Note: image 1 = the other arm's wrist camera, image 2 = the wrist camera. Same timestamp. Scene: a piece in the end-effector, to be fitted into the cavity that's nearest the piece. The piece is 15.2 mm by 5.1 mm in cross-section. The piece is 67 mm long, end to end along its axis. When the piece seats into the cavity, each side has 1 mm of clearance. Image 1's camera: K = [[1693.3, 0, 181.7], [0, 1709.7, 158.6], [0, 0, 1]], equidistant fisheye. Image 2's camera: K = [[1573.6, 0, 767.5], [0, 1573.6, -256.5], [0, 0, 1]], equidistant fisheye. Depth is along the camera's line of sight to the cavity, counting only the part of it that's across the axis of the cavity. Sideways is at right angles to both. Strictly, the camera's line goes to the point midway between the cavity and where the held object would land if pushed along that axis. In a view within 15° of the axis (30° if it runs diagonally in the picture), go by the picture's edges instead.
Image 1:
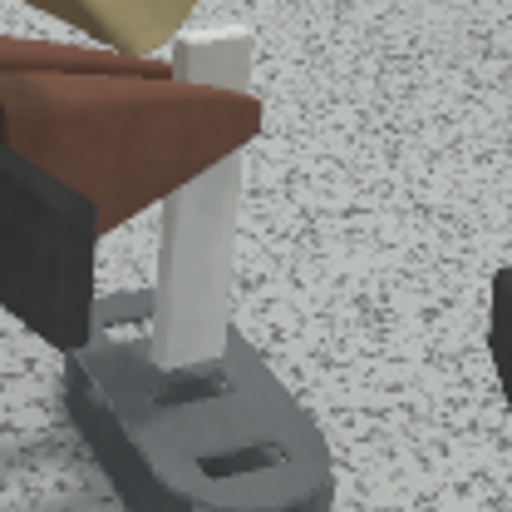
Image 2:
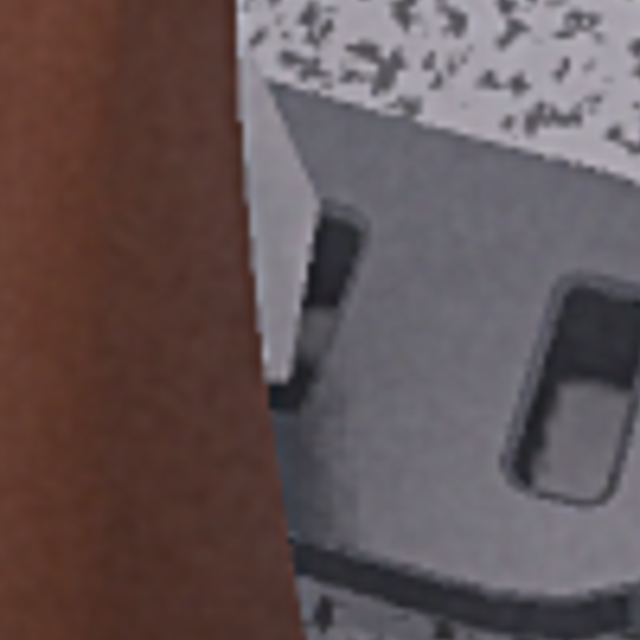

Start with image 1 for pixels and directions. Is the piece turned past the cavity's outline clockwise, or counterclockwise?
counterclockwise

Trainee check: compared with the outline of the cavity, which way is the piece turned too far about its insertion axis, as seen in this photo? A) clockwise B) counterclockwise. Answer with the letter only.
B

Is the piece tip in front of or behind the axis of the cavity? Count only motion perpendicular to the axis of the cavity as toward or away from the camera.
in front

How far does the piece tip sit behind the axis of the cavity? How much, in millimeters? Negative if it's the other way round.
-1.6

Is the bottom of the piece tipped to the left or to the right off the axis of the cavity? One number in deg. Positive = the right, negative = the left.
1

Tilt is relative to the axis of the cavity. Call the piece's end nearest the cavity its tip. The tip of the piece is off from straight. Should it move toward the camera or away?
away
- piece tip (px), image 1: (187,359)
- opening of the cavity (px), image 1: (191,387)
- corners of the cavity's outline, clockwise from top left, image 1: (145,384), (221,369), (237,389), (159,405)
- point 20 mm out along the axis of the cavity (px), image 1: (200,303)
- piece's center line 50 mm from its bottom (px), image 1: (207,121)
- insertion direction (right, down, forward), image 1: [-0.09, 0.88, 0.47]
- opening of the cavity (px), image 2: (288,303)
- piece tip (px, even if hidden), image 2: (272,289)
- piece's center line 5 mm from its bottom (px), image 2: (254,257)
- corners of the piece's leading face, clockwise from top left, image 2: (264,206), (312,209), (283,377), (231,372)
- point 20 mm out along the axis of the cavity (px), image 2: (242,188)
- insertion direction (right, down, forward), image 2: [-0.10, 0.68, 0.73]
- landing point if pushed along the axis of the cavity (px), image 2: (289,327)
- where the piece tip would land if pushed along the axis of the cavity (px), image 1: (184,391)
